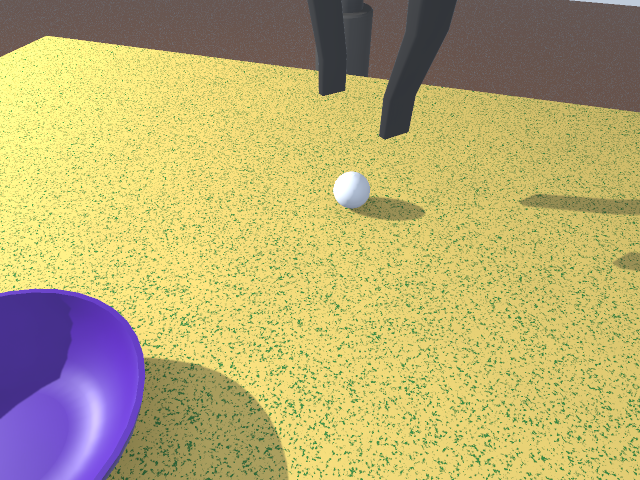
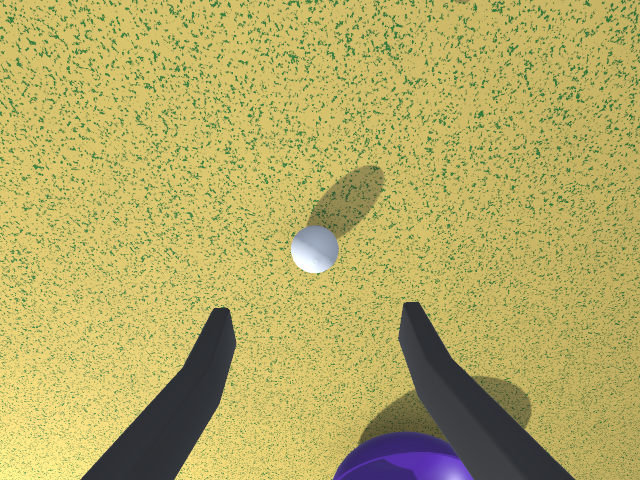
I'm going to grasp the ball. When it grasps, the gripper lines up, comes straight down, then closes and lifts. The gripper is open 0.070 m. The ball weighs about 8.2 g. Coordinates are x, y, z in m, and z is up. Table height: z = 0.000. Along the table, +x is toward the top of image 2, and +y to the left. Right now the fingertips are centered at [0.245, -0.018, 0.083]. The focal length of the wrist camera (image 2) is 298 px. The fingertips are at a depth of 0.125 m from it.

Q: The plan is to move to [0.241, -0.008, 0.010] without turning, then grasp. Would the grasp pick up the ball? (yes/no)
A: yes

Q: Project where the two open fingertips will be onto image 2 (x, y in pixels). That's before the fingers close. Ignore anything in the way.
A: [244, 248] and [354, 245]
